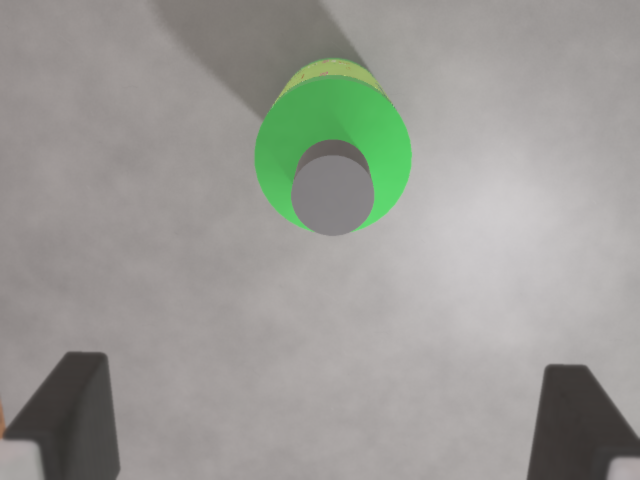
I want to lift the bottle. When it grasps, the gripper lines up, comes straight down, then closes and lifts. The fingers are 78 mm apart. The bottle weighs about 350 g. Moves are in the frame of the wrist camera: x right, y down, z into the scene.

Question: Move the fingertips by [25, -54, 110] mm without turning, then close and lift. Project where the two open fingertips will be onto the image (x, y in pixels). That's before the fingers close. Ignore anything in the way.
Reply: [284, 179] and [499, 184]

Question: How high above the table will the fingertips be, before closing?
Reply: 165 mm

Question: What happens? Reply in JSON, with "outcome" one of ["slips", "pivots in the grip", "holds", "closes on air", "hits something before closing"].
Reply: {"outcome": "holds"}

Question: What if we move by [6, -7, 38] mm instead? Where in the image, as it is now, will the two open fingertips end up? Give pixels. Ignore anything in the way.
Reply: [189, 342] and [505, 350]

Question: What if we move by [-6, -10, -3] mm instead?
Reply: [74, 362] and [503, 374]
